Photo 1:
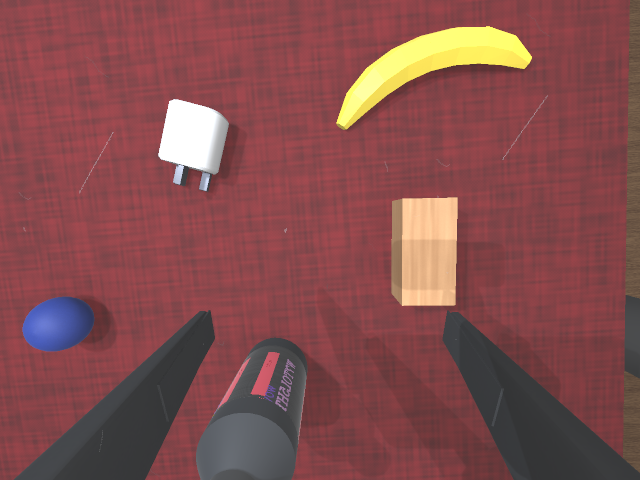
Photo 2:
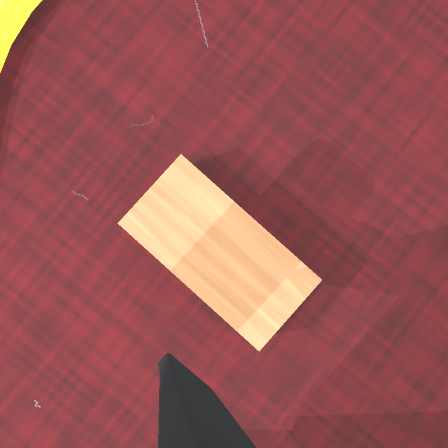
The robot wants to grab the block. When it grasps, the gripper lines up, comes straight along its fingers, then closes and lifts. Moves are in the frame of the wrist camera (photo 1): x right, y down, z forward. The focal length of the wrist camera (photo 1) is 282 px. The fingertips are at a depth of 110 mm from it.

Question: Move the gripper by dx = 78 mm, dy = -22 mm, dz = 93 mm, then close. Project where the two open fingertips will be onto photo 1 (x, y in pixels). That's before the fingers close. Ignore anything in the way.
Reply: (370, 255) and (497, 254)

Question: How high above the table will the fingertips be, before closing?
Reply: 37 mm

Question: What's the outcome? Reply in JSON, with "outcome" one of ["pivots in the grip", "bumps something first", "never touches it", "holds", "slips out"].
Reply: {"outcome": "never touches it"}

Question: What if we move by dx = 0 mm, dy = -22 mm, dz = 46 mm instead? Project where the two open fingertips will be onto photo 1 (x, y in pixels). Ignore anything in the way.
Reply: (244, 259) and (407, 259)

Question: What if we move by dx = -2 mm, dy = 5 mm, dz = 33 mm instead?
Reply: (234, 315) and (412, 315)

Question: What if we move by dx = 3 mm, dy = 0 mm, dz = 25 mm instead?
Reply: (238, 308) and (427, 309)

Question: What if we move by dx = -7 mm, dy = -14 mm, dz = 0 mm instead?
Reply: (195, 289) and (426, 289)
